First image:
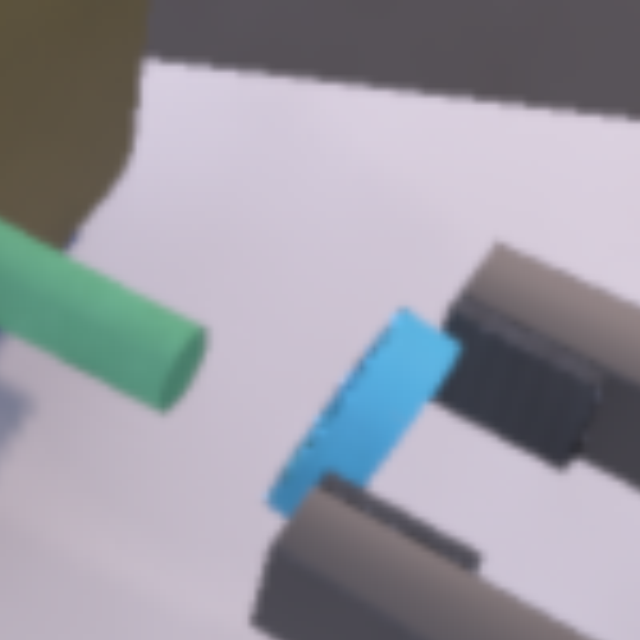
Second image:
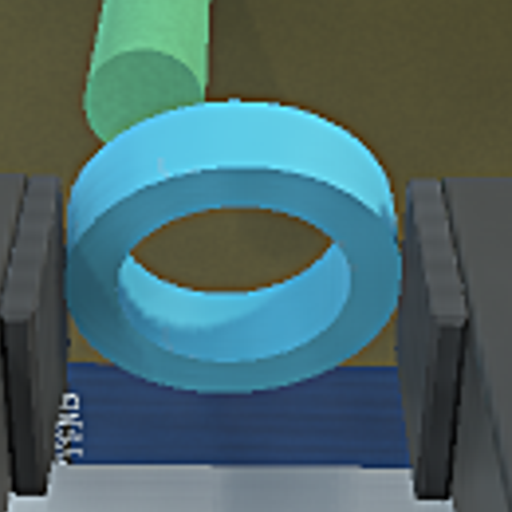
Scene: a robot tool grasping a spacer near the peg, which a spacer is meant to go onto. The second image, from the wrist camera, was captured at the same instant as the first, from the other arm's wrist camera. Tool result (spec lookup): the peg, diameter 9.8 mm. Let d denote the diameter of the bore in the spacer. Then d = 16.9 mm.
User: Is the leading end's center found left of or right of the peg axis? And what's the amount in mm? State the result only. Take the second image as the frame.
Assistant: right, 7.2 mm
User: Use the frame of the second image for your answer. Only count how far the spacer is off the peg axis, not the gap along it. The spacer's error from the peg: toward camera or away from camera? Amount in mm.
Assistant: Away from camera, 2.5 mm.
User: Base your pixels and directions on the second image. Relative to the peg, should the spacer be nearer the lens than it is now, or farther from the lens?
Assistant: Nearer
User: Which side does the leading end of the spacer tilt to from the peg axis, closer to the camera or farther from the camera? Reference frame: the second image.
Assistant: closer
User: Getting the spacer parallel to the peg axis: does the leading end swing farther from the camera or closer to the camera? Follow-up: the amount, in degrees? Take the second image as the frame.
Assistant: farther, 16.7°
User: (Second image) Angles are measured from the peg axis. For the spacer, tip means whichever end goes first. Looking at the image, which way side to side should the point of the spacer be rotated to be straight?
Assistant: Right
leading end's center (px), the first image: (332, 405)
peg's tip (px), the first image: (184, 371)
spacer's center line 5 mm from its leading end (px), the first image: (372, 433)
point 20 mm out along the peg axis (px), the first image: (355, 460)
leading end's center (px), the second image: (229, 220)
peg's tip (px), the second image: (144, 104)
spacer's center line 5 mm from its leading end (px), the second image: (232, 269)
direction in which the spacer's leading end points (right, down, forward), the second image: [-0.03, -0.73, 0.69]
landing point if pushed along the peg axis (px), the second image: (230, 138)
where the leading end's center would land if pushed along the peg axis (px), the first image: (217, 345)
